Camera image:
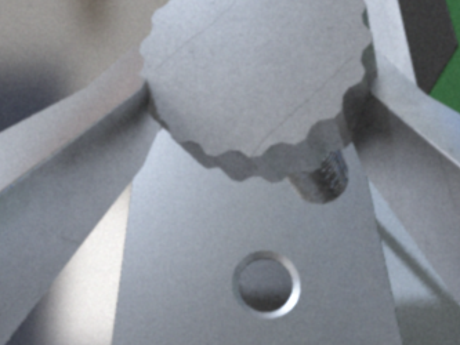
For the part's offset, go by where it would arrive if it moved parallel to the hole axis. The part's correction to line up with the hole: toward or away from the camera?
Toward
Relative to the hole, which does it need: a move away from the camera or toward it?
toward
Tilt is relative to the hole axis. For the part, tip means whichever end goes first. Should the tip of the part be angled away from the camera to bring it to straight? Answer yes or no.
no
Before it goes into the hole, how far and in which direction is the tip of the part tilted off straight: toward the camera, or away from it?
17° away from the camera
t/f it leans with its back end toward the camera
true
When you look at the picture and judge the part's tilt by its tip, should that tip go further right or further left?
The tip should go further left.
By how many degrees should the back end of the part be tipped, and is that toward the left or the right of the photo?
13°, toward the right.
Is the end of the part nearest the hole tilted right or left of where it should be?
right
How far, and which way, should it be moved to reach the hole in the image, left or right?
11.3 mm left
